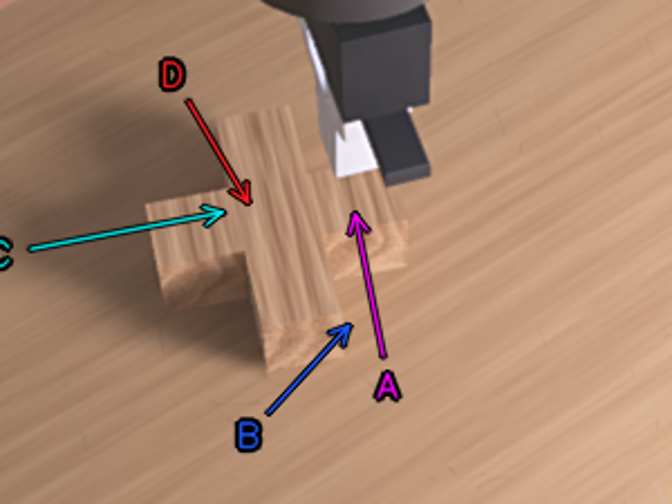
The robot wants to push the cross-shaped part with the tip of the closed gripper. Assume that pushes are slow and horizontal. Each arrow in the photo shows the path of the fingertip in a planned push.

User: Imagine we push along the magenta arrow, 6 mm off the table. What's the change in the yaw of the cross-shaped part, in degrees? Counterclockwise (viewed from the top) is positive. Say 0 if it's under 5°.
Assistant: 31
